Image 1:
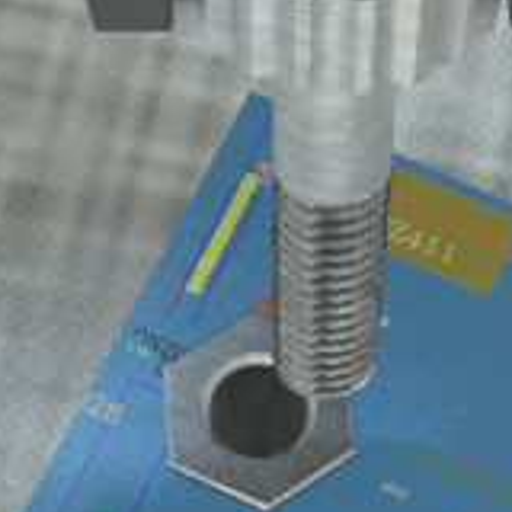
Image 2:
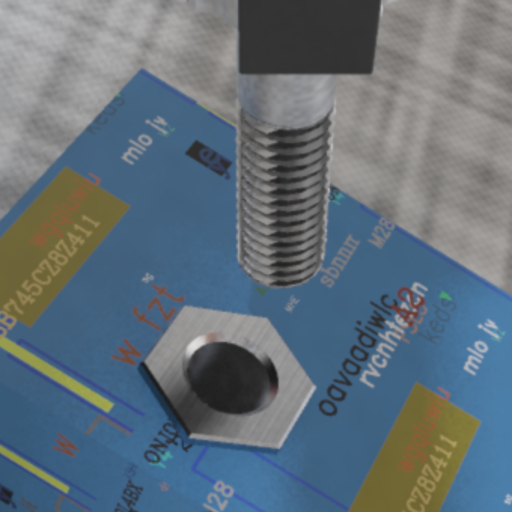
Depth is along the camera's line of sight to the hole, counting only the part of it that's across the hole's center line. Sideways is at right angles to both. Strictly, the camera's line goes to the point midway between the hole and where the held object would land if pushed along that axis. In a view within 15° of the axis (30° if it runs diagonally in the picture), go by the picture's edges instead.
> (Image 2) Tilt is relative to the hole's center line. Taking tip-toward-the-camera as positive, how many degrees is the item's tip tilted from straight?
-7 degrees
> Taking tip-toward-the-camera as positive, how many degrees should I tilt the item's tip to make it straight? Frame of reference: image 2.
7 degrees
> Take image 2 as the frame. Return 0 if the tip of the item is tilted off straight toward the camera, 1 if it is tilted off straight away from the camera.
1
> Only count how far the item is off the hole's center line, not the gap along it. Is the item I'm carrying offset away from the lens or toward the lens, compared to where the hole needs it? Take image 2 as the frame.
It's offset away from the lens.
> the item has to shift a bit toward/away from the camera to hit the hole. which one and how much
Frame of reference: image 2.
toward, 6.3 mm
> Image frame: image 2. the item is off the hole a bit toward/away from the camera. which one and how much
away, 6.3 mm
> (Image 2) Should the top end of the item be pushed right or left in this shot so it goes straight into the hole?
Right.
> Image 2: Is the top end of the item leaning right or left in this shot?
Left.
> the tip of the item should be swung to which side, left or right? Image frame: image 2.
left
